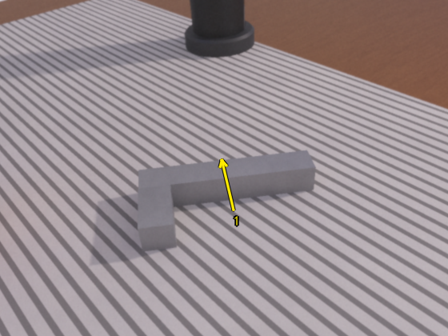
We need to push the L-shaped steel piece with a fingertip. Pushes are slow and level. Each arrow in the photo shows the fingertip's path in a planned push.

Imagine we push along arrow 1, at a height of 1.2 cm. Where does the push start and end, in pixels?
From [233, 209] to [221, 160]

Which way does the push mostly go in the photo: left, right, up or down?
up

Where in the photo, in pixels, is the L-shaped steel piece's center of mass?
[210, 188]

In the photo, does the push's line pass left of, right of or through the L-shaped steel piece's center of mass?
Right of it

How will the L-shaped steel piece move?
It slides, and turns counterclockwise by about 35° (seen from above).
